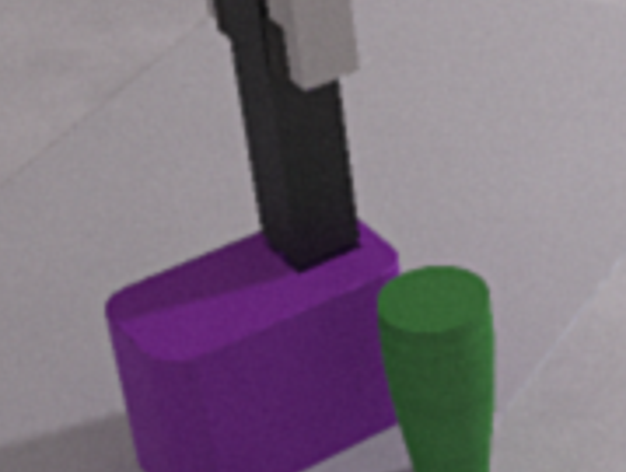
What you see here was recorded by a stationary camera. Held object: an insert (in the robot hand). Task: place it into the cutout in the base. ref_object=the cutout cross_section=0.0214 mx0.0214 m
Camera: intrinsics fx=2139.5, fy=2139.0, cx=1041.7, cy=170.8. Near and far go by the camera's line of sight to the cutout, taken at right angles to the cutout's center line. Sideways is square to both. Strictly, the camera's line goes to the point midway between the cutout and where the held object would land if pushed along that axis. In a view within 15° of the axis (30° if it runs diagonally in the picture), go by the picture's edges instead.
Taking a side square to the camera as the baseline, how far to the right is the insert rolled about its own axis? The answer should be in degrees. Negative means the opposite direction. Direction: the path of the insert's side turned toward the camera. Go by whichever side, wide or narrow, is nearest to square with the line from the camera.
25.7
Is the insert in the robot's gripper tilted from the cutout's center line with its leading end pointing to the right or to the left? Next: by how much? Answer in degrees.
0.0°
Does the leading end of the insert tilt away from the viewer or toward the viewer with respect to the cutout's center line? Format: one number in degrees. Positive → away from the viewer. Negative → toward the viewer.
-0.2
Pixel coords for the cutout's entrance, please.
[312, 244]
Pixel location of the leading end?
[310, 236]
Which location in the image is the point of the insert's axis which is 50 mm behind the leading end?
[289, 94]
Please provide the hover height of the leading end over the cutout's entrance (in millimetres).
3.0 mm
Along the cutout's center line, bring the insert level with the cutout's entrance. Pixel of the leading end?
[312, 244]
